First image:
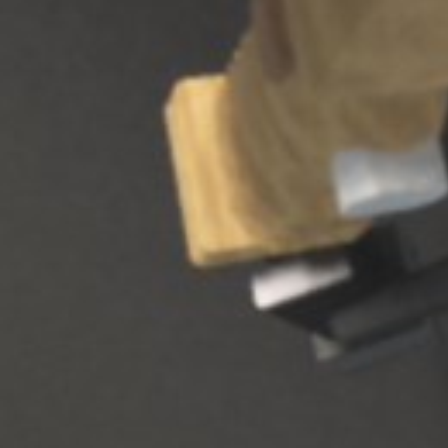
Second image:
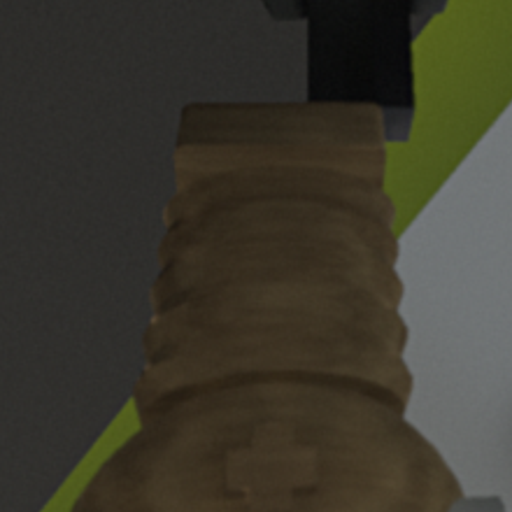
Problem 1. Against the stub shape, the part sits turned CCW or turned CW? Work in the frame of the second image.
CW
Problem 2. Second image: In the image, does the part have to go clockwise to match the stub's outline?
No.
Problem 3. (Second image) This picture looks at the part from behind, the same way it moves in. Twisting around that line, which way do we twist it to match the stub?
Counterclockwise.
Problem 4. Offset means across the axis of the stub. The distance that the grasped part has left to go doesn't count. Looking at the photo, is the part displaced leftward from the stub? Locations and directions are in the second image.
Yes
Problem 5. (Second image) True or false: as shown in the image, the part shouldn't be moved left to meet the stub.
True
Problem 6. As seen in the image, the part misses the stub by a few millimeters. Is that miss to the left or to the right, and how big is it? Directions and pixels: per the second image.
To the left, 11.4 mm
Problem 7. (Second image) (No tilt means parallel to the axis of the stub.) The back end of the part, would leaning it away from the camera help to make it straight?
Yes
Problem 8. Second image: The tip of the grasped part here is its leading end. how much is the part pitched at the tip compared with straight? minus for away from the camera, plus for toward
-28°
